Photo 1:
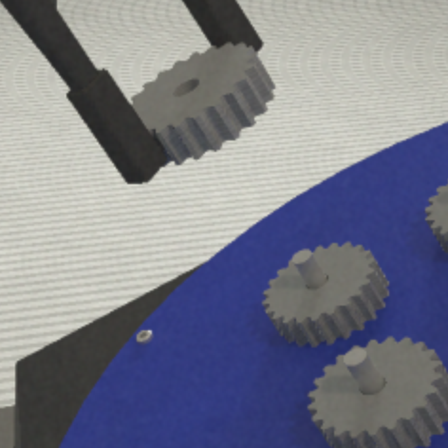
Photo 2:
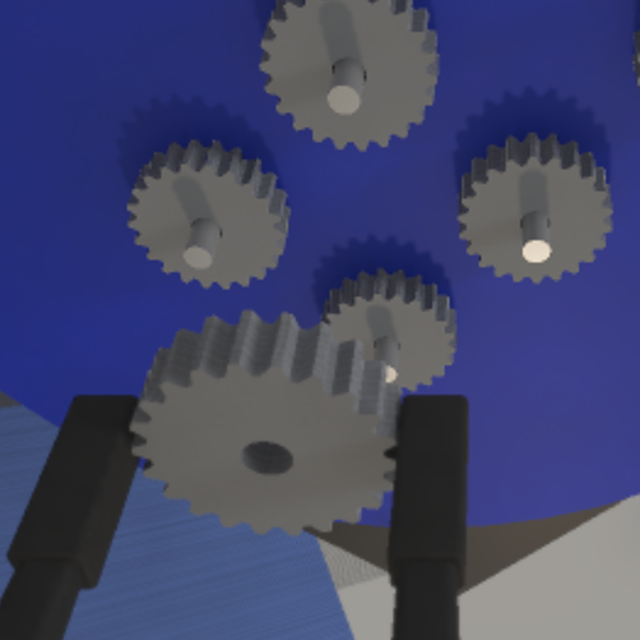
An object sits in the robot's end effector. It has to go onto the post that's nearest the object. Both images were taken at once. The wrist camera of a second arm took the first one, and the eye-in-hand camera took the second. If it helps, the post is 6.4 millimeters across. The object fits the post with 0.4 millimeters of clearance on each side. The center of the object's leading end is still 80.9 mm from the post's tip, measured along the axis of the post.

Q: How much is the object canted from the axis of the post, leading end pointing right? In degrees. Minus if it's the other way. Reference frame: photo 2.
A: 0
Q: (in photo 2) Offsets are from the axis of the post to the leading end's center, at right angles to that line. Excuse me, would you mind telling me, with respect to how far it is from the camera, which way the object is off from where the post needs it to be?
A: Too far from the camera
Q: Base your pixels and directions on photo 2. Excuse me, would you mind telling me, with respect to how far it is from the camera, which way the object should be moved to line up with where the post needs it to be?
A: Nearer the camera
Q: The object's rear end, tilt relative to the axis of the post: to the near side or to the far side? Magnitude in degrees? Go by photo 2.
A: 0°
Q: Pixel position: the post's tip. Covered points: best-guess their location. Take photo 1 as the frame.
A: (354, 356)
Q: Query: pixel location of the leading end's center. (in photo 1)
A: (206, 119)
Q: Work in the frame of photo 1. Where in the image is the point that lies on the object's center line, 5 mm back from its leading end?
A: (196, 103)
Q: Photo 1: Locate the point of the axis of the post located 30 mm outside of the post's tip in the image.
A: (301, 271)
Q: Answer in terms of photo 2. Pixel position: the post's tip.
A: (343, 100)
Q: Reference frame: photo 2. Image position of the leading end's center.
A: (278, 405)
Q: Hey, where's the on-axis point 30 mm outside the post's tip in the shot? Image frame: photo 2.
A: (326, 188)
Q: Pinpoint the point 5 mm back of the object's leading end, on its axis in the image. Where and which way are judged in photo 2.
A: (272, 431)
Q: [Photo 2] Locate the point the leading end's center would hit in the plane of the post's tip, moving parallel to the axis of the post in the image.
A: (338, 107)
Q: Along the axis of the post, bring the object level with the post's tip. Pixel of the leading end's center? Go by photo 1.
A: (358, 360)
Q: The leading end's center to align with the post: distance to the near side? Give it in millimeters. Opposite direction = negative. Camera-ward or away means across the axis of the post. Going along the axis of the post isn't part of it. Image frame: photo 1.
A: -2
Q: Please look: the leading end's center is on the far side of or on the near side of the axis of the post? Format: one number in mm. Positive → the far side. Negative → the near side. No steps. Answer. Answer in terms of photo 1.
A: -2
